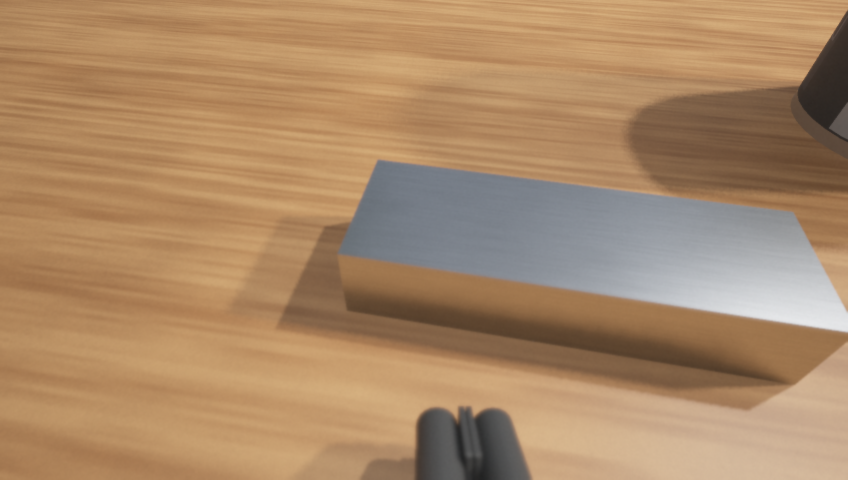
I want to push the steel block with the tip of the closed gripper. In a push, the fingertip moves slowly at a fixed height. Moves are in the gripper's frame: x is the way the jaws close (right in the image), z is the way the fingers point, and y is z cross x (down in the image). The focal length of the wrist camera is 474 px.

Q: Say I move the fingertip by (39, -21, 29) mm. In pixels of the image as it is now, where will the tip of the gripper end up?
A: (620, 291)

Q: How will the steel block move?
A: It slides, and turns counterclockwise by about 15° (seen from above).

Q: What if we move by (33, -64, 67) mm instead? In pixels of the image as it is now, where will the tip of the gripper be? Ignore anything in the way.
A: (559, 117)

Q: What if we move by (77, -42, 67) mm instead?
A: (696, 192)
